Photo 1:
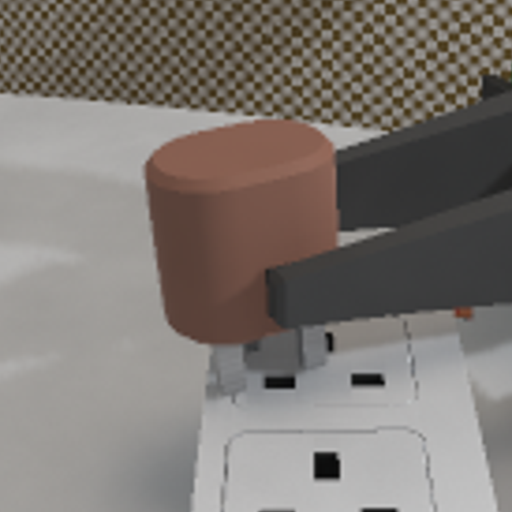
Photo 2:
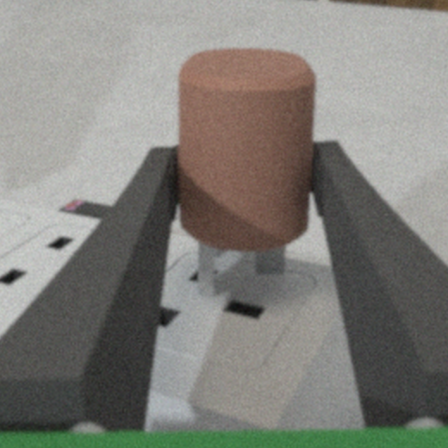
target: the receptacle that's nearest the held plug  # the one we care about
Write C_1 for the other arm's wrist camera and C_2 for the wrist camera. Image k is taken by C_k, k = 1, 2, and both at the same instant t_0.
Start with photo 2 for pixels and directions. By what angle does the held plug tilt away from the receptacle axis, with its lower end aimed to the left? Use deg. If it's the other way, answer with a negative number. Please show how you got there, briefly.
Lower end at (242, 270)
50 mm back along its center line: (246, 94)
If it were straight, that would be at (239, 95)
The difference has a component of 6.9 px to the right
At about 3.94 px/mm, that's 6.9 / 3.94 = 1.8 mm
Its top leans asin(1.8 / 50) = 2° that way, so its lower end points to the left
=> 2
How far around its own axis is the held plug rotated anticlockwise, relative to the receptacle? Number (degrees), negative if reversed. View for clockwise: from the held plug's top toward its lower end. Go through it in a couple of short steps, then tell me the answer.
Across its lower end, its midline runs from (200, 270) to (284, 271)
Matched to the receptacle, that would run from (205, 262) to (281, 280)
So it's rolled about 24° anticlockwise
=> 24
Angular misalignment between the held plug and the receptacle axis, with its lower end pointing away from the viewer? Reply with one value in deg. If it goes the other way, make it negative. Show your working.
If it were straight, the held plug would be seen about 60° from end-on
It's seen about 62° from end-on
Its top leans 62 - 60 = 2° away from the viewer, so its lower end points toward the viewer
=> -2
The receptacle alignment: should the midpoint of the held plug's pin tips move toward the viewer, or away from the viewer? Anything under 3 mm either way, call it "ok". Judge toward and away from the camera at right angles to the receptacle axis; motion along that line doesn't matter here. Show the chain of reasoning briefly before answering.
Photo 2: lower end at (242, 270), receptacle at (217, 302)
Photo 1: lower end at (258, 359), receptacle at (323, 359)
Let g be the gap along the axis, d the offset away from photo 2's camera, and s the offset to the right in photo 2
s ≈ 6.8 mm
In photo 2 it looks 8.4 mm out along the axis: 0.85 g + 0.53 d - 0.01 s = 8.4
In photo 1 it looks -16.5 mm across the axis (right is positive): -0.9 d - 0.43 s = -16.5
Solving: g = 0.6 mm, d = 15.1 mm
=> toward
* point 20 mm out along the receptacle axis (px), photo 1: (322, 292)
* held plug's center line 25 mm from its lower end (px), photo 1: (250, 274)
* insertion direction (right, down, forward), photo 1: [-0.04, 0.83, 0.56]
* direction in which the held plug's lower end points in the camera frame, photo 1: [0.00, 0.84, 0.54]
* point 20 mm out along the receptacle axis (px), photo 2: (215, 232)
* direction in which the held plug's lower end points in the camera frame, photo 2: [0.00, 0.95, 0.30]
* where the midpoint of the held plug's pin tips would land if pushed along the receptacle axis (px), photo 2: (242, 272)
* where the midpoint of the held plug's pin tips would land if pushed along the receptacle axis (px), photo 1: (259, 361)
